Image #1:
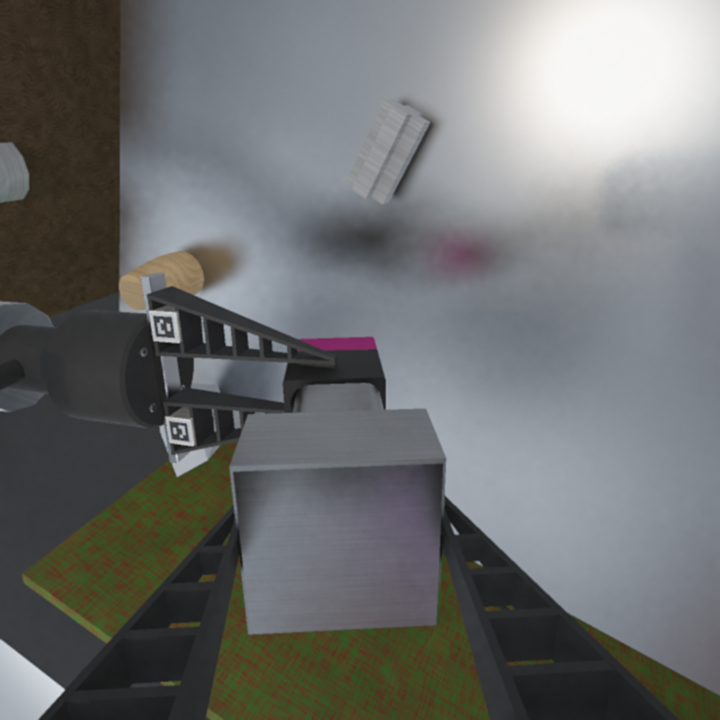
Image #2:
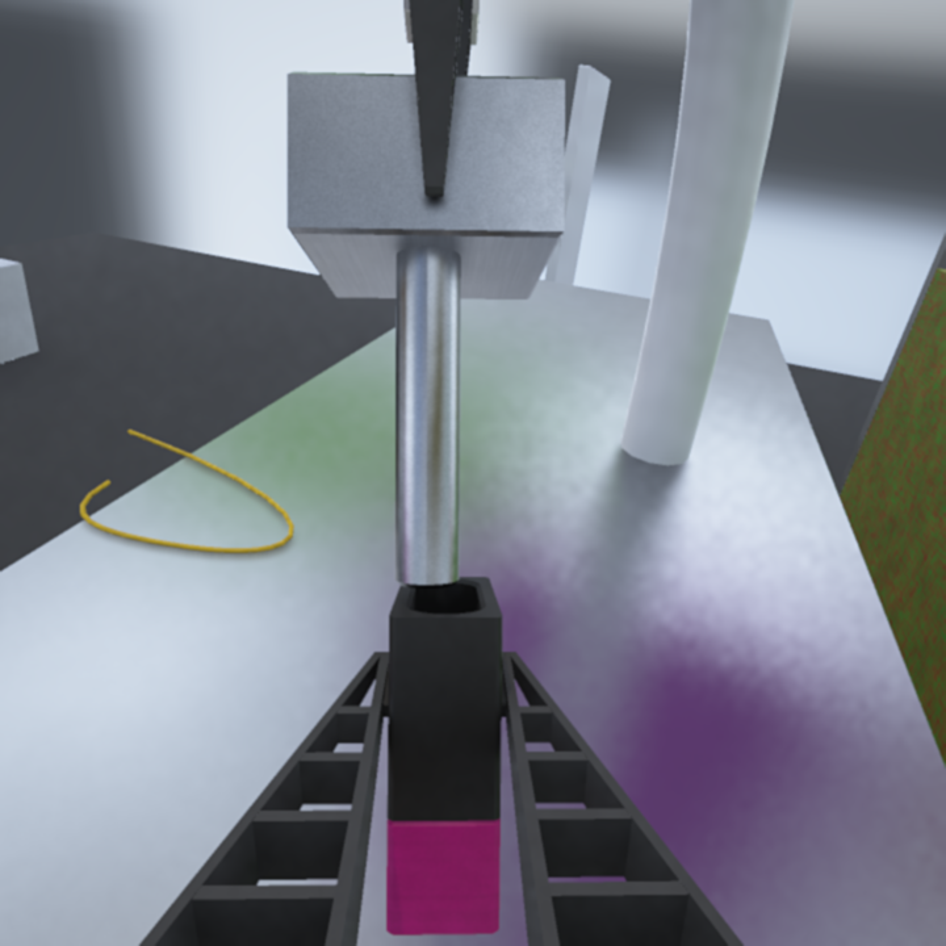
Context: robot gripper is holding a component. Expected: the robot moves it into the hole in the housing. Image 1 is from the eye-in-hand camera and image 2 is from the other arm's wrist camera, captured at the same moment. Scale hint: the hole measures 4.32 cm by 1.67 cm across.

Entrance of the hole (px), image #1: [335, 401]
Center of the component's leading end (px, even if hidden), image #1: [338, 397]
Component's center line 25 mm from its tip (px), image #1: [338, 420]
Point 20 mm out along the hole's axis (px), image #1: [335, 419]
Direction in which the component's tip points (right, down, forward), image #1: [-0.04, -0.32, 0.95]
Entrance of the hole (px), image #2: [446, 594]
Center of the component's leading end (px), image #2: [428, 573]
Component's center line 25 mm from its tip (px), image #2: [429, 476]
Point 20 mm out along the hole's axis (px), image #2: [446, 515]
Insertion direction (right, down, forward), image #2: [-0.01, 1.00, 0.01]
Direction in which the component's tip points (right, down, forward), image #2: [0.00, 1.00, 0.01]
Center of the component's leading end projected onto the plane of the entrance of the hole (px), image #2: [428, 592]
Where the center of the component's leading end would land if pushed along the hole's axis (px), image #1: [337, 393]
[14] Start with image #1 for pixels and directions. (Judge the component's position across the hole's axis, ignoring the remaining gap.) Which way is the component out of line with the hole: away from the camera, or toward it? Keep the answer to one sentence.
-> It is out of line toward the camera.
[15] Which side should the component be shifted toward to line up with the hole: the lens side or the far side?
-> the far side
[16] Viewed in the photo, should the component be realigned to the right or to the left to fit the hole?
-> Left
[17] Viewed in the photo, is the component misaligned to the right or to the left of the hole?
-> Right
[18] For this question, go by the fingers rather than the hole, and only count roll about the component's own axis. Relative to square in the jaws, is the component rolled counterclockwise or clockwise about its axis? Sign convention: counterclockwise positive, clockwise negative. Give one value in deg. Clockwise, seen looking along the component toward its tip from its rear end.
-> 0
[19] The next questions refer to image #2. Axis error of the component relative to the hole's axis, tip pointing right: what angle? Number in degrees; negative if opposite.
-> 0
